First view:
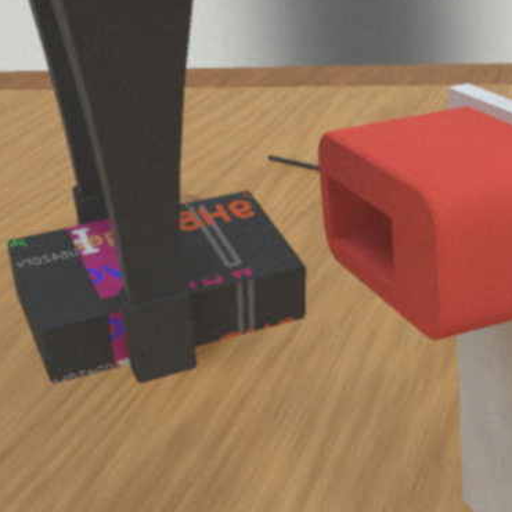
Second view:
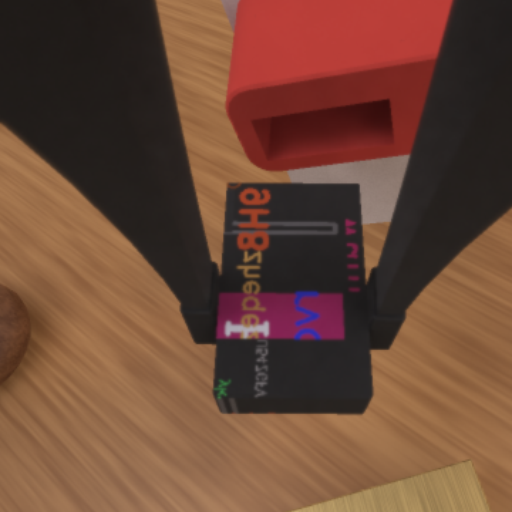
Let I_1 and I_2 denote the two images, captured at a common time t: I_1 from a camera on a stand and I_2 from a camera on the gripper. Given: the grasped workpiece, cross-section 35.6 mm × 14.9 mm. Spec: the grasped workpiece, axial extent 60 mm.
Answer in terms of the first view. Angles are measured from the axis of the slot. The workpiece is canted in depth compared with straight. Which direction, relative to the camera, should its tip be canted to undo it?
Toward the camera

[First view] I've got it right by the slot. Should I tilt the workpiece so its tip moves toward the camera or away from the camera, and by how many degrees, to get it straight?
Tip toward the camera, 2°

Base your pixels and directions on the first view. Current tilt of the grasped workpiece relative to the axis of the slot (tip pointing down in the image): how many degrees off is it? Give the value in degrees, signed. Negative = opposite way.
-1

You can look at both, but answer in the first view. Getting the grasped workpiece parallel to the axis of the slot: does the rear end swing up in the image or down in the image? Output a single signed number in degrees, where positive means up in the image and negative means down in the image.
1

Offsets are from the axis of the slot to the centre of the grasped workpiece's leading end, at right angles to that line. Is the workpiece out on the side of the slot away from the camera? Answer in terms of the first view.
Yes

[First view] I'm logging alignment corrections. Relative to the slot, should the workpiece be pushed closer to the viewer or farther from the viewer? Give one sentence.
It should be pushed closer to the viewer.

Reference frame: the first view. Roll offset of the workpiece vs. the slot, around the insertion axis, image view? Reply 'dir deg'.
cw 14

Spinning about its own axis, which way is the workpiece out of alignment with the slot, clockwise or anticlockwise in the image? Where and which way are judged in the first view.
It's out clockwise.

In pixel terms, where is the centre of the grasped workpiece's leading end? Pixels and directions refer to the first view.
(277, 251)

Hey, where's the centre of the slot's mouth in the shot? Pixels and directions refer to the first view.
(359, 229)

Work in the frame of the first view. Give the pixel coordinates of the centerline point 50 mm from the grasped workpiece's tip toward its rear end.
(70, 300)

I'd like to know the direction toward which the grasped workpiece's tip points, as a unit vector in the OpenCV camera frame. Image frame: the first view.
[0.89, -0.23, 0.38]

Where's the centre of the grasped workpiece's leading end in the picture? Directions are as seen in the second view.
(292, 198)

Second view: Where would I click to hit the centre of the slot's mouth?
(324, 132)

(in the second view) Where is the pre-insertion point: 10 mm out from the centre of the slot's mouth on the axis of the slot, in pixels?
(323, 160)

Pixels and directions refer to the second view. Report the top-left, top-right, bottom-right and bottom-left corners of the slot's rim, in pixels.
(250, 120), (389, 98), (394, 144), (267, 161)

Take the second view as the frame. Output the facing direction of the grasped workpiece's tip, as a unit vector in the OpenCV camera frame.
[0.00, -0.90, 0.44]

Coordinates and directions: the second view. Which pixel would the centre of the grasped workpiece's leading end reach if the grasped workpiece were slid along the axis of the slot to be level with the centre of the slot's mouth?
(295, 148)

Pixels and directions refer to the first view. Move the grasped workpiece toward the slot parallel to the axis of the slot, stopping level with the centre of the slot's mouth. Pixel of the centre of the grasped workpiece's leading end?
(345, 236)
